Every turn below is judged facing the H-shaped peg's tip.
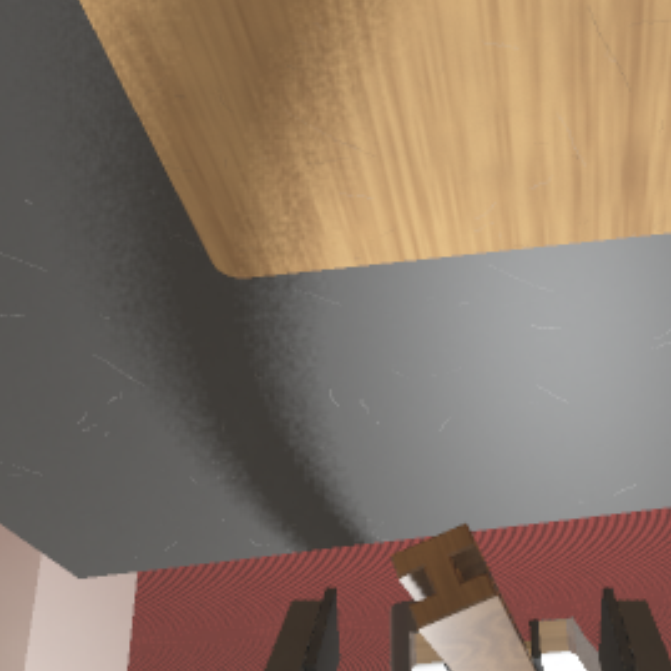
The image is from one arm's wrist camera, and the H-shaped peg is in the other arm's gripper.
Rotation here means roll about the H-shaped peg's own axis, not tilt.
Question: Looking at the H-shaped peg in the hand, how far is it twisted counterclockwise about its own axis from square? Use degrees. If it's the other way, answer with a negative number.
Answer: +17.9
